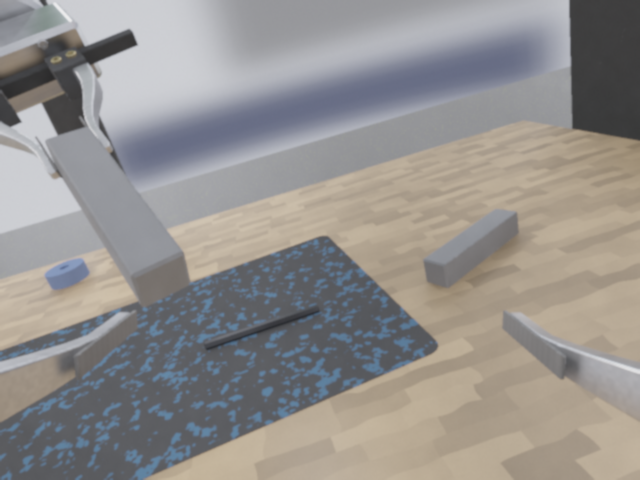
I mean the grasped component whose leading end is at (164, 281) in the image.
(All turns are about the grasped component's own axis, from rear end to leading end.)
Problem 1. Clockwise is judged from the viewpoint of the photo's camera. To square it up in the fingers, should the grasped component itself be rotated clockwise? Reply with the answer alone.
no
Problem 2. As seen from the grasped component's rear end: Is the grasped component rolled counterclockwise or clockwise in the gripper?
counterclockwise
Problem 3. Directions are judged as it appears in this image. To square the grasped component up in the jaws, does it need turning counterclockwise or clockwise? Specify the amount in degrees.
counterclockwise, 9.3°
